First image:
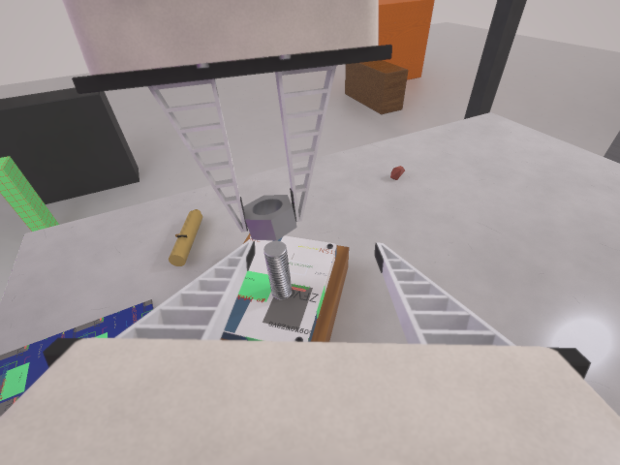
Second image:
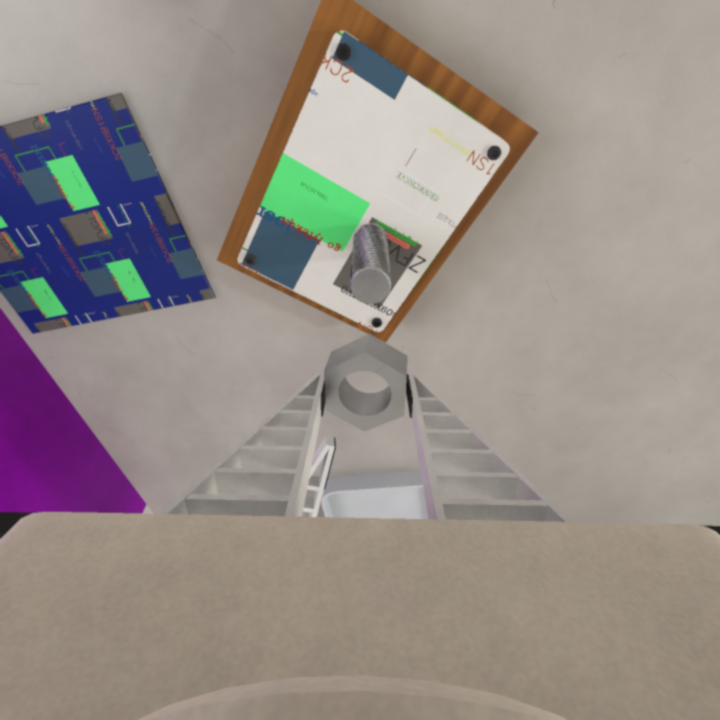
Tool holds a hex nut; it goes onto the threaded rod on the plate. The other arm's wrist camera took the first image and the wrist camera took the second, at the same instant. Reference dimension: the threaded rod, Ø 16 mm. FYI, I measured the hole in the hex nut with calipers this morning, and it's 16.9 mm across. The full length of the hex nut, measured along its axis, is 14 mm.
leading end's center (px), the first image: (272, 227)
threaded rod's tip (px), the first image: (275, 248)
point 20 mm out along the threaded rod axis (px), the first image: (271, 225)
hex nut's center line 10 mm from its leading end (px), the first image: (268, 212)
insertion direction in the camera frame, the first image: [0.04, 0.75, 0.66]
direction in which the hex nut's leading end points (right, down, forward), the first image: [0.16, 0.81, 0.57]
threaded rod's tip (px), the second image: (370, 286)
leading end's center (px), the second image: (368, 372)
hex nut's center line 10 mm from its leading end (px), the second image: (365, 387)
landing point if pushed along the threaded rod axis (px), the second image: (369, 323)
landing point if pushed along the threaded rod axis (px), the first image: (278, 265)
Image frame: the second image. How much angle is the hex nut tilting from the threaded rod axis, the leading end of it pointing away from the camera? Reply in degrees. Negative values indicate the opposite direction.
+8
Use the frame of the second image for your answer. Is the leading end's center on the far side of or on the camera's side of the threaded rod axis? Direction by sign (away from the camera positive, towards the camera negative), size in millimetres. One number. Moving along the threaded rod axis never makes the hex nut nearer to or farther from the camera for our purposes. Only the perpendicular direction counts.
+16.1
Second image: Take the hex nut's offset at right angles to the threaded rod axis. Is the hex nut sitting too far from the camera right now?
Yes
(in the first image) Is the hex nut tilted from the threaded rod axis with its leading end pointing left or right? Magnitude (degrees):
right, 6°
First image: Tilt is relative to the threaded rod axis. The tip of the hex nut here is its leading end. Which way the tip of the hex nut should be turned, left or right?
It should be turned to the left.
